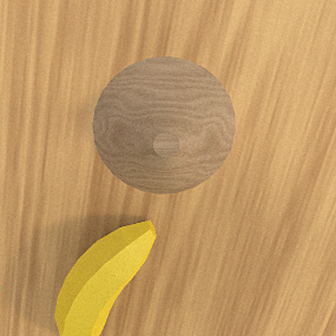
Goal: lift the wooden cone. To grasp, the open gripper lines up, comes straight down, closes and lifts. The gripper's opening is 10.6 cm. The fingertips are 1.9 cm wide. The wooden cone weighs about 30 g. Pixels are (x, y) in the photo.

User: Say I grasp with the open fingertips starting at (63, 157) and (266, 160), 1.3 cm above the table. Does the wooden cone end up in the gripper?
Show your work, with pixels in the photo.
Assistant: Way in: clear.
The fingers overlap it by 1.4 cm from their tips.
They meet a corner or a slope.
That's too steep for friction to hold.
Answer: No
